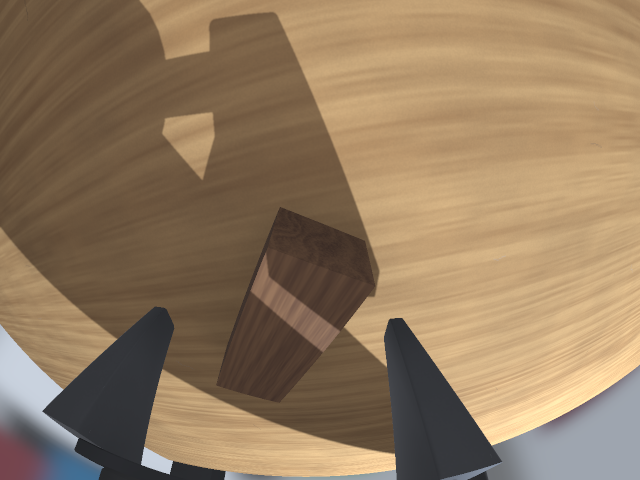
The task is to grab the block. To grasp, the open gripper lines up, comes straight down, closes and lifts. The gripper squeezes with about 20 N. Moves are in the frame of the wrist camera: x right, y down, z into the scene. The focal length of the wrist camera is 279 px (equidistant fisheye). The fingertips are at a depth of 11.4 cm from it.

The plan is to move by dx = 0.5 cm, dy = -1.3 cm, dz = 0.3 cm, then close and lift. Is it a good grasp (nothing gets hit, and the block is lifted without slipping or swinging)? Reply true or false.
true

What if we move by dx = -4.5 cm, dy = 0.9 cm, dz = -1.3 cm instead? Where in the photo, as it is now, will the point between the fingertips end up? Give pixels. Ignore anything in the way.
[166, 348]
